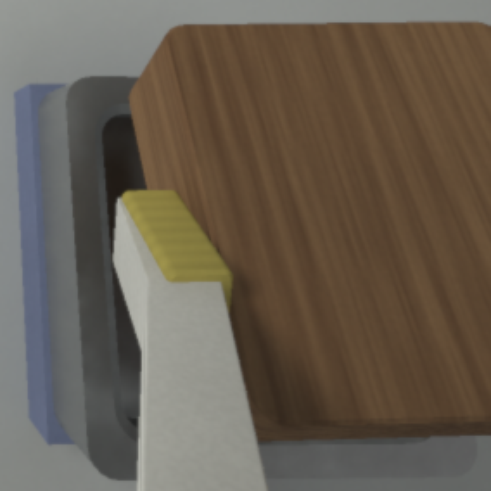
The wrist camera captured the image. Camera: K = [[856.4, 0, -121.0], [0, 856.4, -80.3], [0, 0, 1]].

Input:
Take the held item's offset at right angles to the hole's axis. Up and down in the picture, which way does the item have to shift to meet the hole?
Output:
Down

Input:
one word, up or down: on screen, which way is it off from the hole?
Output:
up

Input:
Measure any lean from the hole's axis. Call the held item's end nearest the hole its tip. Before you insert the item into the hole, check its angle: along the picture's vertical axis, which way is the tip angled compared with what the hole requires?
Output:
Down

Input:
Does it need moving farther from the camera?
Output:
Yes.

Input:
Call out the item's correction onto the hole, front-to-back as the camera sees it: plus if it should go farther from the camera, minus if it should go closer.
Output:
+1.8 mm

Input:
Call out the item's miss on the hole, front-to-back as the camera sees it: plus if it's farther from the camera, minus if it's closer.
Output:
-1.8 mm
